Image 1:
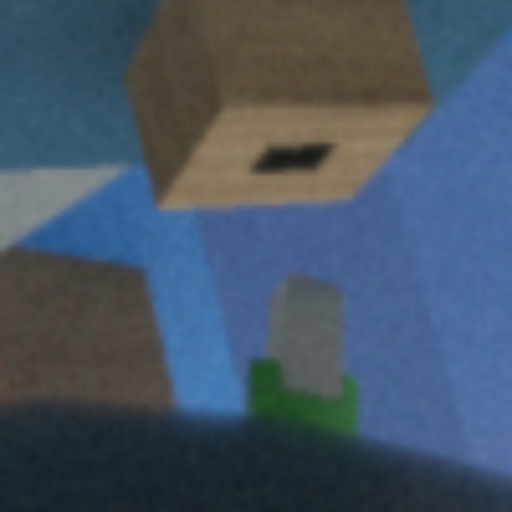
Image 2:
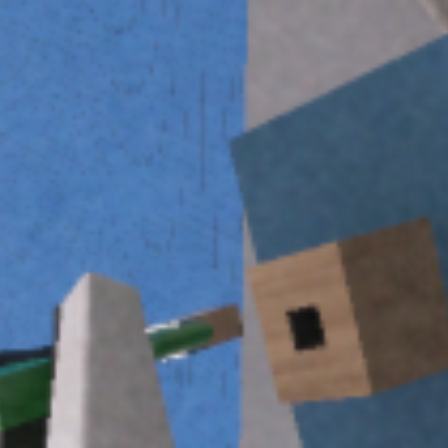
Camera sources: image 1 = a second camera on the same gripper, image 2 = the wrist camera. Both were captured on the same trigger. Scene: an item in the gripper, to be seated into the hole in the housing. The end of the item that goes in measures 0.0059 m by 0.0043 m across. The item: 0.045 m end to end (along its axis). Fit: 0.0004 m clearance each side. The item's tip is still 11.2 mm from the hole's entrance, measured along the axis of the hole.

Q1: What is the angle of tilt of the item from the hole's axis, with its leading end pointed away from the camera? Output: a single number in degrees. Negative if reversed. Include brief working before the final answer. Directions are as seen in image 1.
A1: If it were straight, the item would be seen about 71° from end-on
It's seen about 63° from end-on
Its tail end leans 71 - 63 = 8° nearer to the camera, so its leading end points further from the camera
=> 8
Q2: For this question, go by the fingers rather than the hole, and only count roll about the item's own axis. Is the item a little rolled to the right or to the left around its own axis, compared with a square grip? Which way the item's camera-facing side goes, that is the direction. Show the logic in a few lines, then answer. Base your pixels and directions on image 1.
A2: Across its leading end, its midline runs from [284, 279] to [328, 290]
Square in the fingers, that would run from [282, 285] to [330, 285]
So it's rolled about 28° to the right
=> right
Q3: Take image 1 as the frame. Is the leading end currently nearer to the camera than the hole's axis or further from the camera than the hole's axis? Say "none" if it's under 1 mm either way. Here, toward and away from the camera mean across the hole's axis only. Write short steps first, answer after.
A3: Image 1: leading end at [306, 285], hole at [292, 158]
Image 2: leading end at [228, 321], hole at [306, 328]
Let g be the gap along the axis, d the offset away from image 1's camera, and s the offset to the right in image 1
s ≈ -1.8 mm
In image 1 it looks 11.6 mm out along the axis: 0.92 g + 0.4 d = 11.6
In image 2 it looks -3.8 mm across the axis (down is positive): -0.91 d + 0.42 s = -3.8
Solving: g = 11.2 mm, d = 3.3 mm
=> further
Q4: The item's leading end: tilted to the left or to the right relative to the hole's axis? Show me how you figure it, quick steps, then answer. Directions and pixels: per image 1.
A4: Leading end at [306, 285]
10 mm back along its center line: [304, 381]
If it were straight, that would be at [332, 383]
The difference has a component of 26.8 px to the left
At about 10.66 px/mm, that's 26.8 / 10.66 = 2.5 mm
Its tail end leans asin(2.5 / 10) = 14° that way, so its leading end points to the right
=> right
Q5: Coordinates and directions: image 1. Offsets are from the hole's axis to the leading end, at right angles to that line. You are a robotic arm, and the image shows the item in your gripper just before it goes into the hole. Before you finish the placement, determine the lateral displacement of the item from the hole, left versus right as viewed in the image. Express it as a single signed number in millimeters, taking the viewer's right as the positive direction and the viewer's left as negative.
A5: -1.8 mm
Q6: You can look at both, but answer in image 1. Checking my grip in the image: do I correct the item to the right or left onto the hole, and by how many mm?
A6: Right, 1.8 mm
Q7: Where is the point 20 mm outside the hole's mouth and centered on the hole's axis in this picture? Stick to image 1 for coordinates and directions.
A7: [345, 356]
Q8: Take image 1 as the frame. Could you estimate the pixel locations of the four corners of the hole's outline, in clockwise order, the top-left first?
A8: [269, 147], [334, 145], [314, 170], [250, 172]
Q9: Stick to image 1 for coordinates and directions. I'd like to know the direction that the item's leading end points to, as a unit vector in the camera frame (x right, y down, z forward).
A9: [0.00, -0.95, 0.32]
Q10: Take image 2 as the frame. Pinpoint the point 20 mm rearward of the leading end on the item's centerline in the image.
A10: [120, 357]
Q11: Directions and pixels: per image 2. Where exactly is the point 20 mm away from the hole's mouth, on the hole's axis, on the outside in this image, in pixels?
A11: [177, 367]
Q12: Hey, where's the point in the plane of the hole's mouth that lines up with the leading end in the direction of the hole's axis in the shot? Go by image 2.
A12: [299, 300]
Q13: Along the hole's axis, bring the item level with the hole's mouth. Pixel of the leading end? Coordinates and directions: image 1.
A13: [278, 177]
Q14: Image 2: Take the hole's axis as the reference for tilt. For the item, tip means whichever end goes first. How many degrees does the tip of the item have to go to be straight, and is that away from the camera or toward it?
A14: 17°, toward the camera
